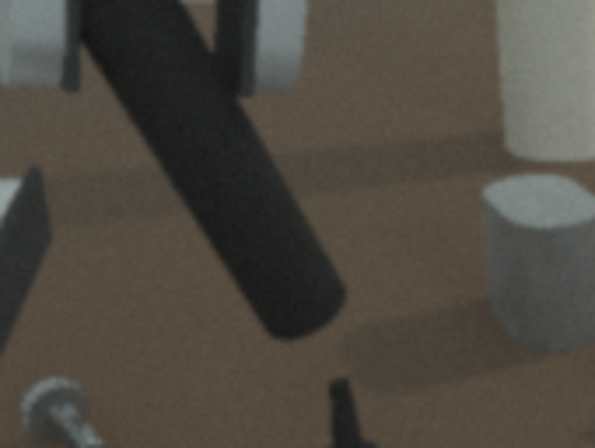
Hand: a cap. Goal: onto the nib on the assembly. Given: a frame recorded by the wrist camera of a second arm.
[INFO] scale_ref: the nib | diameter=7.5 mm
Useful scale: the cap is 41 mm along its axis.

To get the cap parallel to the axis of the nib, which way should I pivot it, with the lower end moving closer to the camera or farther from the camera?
closer
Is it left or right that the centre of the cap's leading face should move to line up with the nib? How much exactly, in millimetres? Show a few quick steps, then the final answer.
Lower end at [306, 310], nib at [339, 382]
Gap along the axis ≈ 6.9 mm
Pushed straight on, it lands at [314, 366]
Its miss has a component of 22.0 px left
Scale that way ≈ 9.1 px/mm
Offset = 22.0 / 9.1 = 2.4 mm
Answer: right, 2.4 mm
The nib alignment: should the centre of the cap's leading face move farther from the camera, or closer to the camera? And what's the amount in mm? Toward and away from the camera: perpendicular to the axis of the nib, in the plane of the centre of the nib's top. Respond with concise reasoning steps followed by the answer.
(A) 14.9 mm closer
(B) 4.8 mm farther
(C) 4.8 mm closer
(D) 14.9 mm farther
Lower end at [306, 310], nib at [339, 382]
Gap along the axis ≈ 6.9 mm
Pushed straight on, it lands at [314, 366]
Its miss has a component of 19.7 px farther from the camera
Scale that way ≈ 4.08 px/mm
Offset = 19.7 / 4.08 = 4.8 mm
Answer: C
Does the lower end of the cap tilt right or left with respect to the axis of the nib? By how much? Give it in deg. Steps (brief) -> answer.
Lower end at [306, 310]
30 mm back along its center line: [170, 85]
If it were straight, that would be at [268, 39]
The difference has a component of 100.8 px left
At about 10.29 px/mm, that's 100.8 / 10.29 = 9.8 mm
Its rear end leans asin(9.8 / 30) = 19° that way, so its lower end points right
Answer: right, 19°
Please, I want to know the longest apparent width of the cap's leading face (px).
92 px
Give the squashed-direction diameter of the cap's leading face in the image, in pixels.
49 px
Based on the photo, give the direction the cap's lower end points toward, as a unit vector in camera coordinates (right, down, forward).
[0.37, 0.73, 0.57]
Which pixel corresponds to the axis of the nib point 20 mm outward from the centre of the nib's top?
[316, 210]
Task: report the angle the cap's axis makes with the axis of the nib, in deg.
22°
